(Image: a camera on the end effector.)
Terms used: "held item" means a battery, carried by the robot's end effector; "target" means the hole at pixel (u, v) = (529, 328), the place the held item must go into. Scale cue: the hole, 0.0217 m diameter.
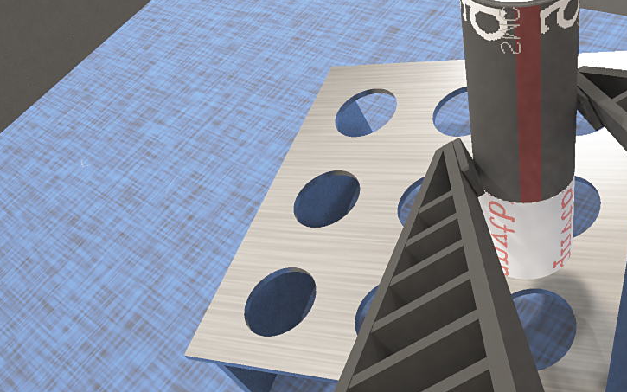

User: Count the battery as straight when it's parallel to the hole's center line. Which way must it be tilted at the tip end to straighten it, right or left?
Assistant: right
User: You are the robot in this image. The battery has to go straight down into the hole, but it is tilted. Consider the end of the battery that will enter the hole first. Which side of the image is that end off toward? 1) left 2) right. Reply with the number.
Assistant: 1
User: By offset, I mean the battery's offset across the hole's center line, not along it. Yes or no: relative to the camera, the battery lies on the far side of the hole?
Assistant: Yes
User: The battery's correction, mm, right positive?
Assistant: -7 mm
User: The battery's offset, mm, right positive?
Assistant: 7 mm
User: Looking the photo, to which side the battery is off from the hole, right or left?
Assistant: Right
